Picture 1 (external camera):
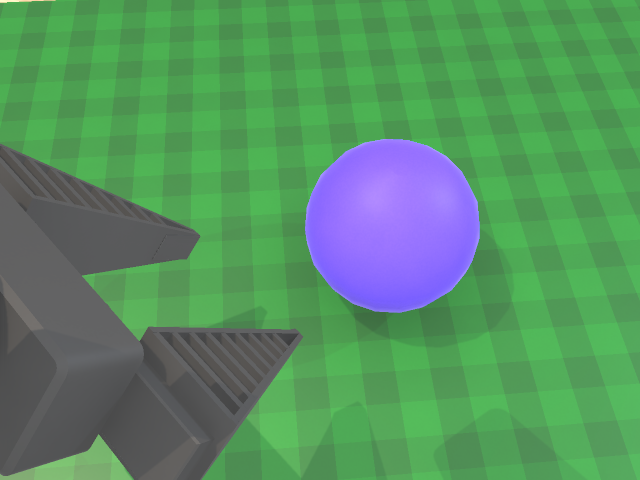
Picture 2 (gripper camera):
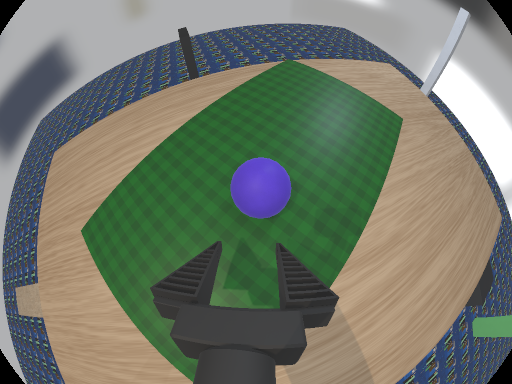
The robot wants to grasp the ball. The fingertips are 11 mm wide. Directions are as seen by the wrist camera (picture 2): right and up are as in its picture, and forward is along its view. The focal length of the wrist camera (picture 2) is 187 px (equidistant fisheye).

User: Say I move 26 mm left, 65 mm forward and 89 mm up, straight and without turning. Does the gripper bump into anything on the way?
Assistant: Yes.
